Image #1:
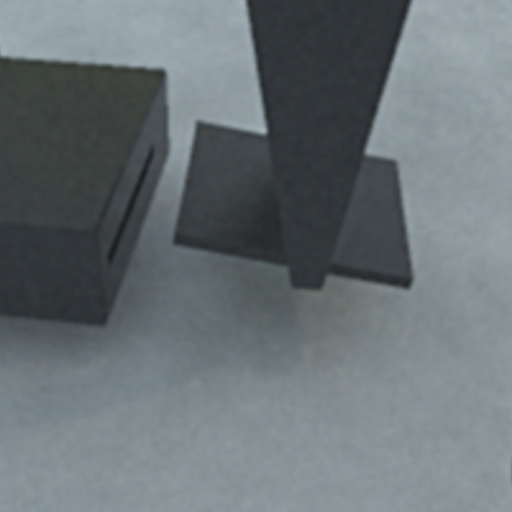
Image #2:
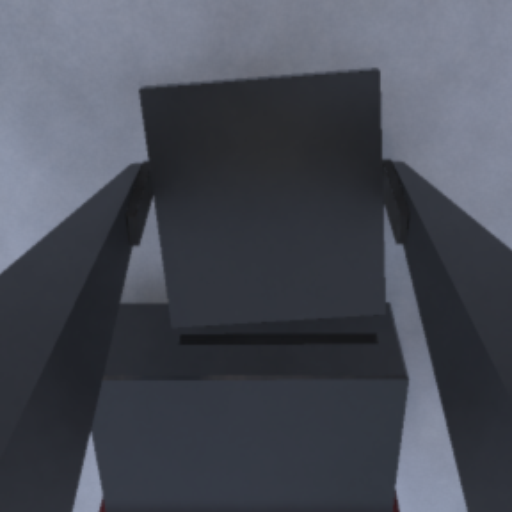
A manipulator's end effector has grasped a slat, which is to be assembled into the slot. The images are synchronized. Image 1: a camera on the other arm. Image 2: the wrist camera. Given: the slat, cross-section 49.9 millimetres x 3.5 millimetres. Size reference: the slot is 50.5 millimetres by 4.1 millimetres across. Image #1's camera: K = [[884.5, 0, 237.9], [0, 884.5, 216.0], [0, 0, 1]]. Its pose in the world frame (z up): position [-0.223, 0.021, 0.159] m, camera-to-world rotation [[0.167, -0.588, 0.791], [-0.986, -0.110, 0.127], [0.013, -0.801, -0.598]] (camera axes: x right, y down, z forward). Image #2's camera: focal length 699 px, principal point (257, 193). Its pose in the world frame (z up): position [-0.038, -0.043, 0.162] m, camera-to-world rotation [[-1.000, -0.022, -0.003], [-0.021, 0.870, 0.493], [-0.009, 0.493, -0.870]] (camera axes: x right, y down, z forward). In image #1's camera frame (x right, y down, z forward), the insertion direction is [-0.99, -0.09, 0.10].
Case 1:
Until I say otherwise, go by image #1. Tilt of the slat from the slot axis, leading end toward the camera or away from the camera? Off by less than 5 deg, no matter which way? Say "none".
toward

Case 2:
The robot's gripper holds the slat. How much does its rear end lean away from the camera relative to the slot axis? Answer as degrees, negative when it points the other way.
9

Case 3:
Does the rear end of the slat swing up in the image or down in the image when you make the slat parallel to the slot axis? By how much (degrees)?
up, 6 deg

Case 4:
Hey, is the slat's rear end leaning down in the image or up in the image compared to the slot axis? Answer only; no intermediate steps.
down

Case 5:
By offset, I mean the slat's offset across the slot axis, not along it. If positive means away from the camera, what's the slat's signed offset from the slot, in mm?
-5 mm

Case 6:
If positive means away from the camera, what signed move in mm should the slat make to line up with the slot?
+5 mm
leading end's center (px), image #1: (185, 177)
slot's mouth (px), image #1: (132, 200)
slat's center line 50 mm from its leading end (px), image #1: (378, 215)
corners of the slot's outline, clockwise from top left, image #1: (153, 142), (153, 154), (109, 269), (107, 255)
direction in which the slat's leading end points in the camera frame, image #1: [-0.98, -0.19, -0.06]
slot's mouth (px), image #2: (278, 339)
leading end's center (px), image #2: (278, 318)
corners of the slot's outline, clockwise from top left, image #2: (180, 333), (376, 333), (378, 344), (178, 344)
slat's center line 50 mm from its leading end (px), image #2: (261, 108)
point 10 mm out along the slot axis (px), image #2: (278, 308)
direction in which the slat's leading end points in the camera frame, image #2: [0.08, 0.94, 0.33]
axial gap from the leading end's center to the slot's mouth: 14 mm
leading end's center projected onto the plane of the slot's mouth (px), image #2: (278, 362)
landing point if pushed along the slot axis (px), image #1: (131, 172)
